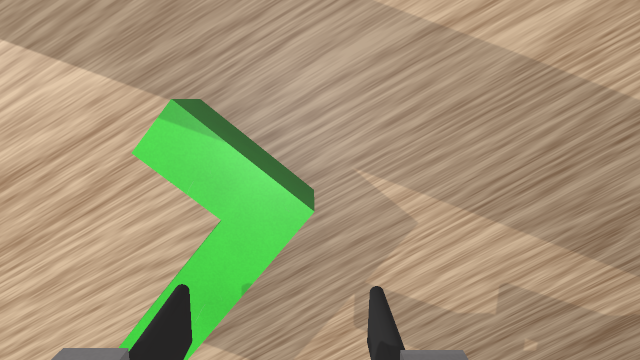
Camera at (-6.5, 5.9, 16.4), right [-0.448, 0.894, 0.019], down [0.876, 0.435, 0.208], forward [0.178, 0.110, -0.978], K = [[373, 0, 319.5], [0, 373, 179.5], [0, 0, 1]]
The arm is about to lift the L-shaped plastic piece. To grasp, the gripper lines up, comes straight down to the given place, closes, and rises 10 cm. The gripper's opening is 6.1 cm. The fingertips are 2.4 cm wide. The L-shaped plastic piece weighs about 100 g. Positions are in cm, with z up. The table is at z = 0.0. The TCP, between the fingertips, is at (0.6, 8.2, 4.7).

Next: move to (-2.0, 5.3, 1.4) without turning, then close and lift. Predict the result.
It's held firmly, and lifts cleanly.

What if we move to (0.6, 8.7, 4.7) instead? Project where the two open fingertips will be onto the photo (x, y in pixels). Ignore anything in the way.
(206, 320) and (381, 321)

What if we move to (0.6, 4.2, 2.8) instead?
(111, 245) and (271, 247)

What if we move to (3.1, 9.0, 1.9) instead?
(209, 333) and (349, 334)
